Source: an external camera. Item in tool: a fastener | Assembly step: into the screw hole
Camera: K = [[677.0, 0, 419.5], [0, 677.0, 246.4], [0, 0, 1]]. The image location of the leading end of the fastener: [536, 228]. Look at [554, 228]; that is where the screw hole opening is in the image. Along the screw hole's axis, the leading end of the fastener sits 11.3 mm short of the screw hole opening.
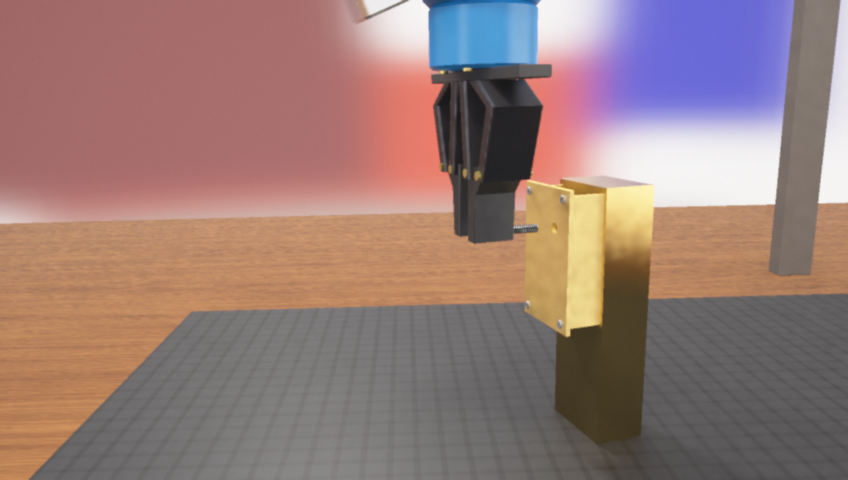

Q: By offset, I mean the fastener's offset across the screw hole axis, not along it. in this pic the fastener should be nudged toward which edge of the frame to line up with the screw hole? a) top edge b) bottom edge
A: b

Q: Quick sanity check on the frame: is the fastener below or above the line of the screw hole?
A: Above

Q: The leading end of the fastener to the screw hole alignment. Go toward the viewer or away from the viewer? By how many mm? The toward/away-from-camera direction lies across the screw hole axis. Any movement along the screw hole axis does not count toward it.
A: away, 0.2 mm

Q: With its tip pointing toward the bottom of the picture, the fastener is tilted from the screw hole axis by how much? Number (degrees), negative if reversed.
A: 1

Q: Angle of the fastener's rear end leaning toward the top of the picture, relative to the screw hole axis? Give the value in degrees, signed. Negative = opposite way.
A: 1
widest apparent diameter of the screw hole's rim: 11 px
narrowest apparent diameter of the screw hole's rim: 5 px
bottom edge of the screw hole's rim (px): [554, 233]
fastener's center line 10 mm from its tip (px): [520, 229]
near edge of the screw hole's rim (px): [557, 227]
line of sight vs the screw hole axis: 61 degrees
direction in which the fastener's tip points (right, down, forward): [0.97, -0.08, 0.23]
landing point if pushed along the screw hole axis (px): [554, 226]
